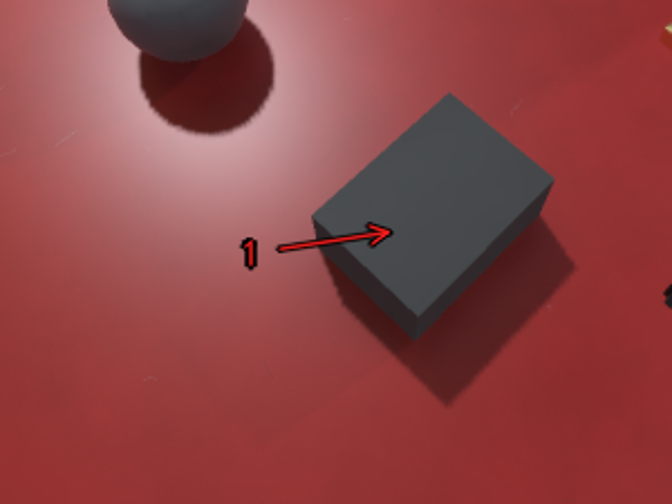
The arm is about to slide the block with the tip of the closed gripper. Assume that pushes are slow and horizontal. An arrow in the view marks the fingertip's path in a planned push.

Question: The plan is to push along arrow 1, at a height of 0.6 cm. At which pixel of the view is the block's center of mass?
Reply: [432, 214]

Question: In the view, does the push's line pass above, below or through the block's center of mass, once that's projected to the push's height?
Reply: Through it

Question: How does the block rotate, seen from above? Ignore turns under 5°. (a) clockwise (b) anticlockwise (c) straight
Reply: c
